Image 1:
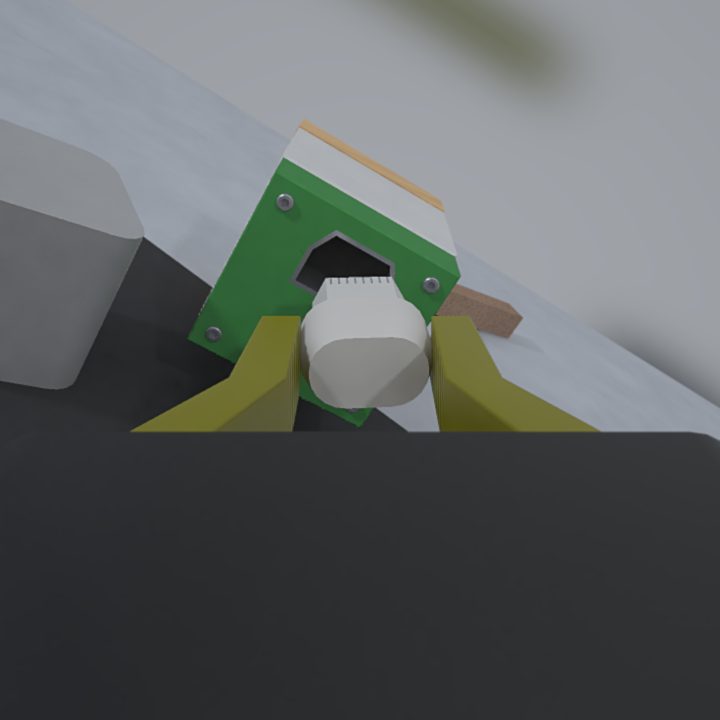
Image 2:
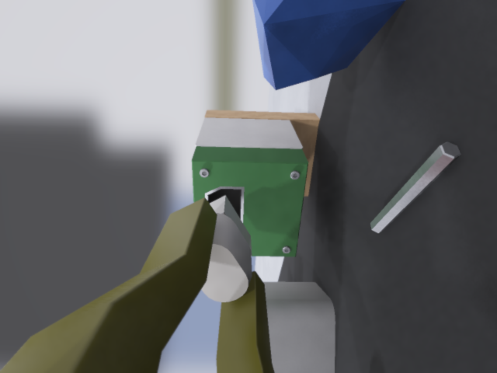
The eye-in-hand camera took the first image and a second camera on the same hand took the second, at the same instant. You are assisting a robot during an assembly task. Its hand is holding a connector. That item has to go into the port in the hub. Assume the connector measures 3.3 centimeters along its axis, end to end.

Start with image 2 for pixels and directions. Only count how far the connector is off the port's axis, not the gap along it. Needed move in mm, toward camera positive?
-3.5 mm
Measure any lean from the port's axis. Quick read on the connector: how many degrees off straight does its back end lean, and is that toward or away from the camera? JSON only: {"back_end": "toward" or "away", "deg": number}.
{"back_end": "toward", "deg": 5}
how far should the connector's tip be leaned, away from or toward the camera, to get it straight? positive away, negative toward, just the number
-5°
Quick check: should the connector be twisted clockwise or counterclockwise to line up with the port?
clockwise
